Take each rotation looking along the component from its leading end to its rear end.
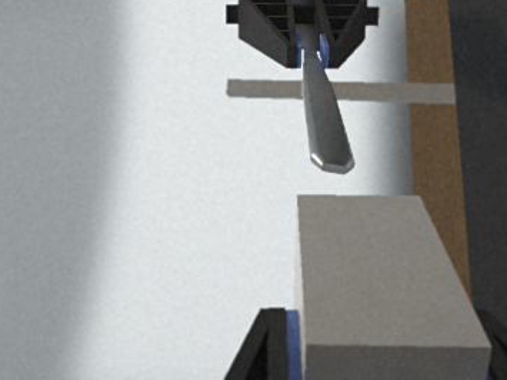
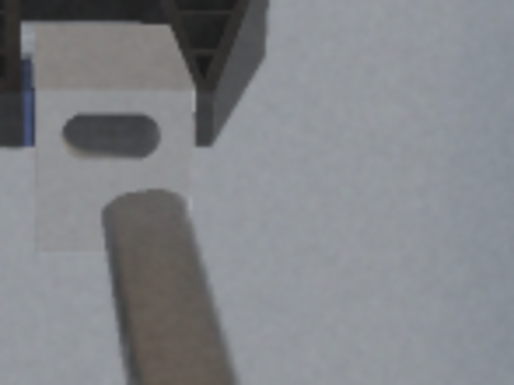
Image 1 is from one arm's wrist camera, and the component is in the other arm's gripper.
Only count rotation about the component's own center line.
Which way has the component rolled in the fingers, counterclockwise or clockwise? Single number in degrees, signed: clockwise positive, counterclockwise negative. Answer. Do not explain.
10
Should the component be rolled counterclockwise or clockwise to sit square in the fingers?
Counterclockwise
